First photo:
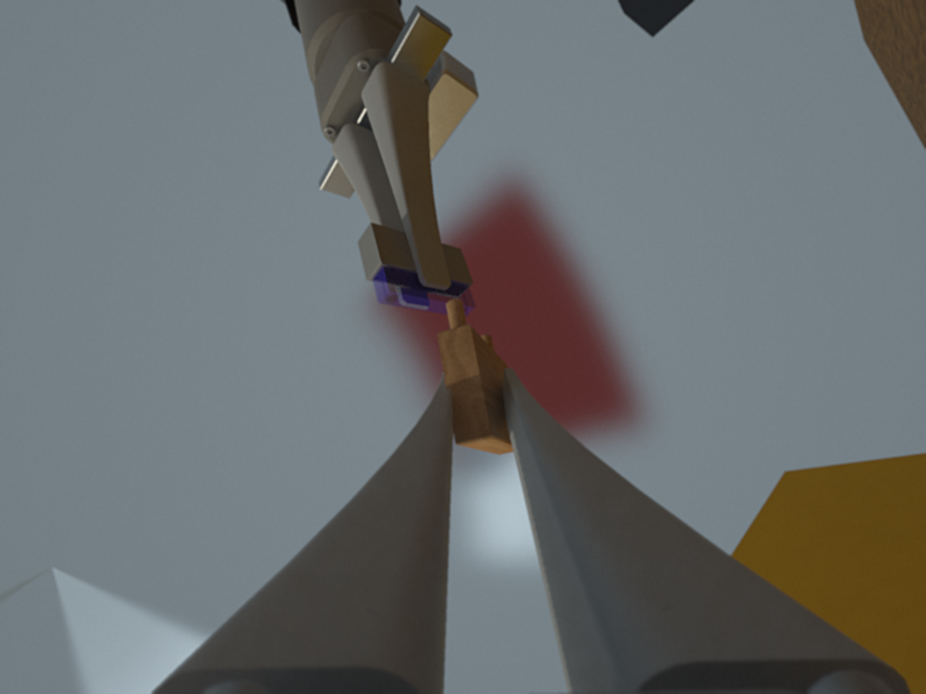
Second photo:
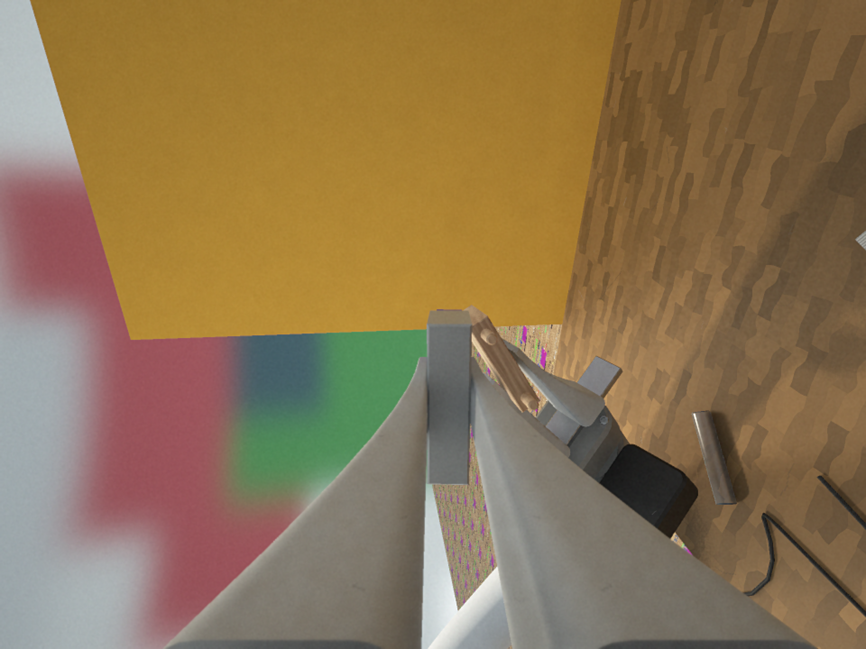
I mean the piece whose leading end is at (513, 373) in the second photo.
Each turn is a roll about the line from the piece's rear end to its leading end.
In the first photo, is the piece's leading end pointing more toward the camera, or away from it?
away
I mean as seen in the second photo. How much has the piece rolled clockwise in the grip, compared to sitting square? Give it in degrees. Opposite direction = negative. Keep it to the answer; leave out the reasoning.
18
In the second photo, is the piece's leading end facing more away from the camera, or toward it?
toward
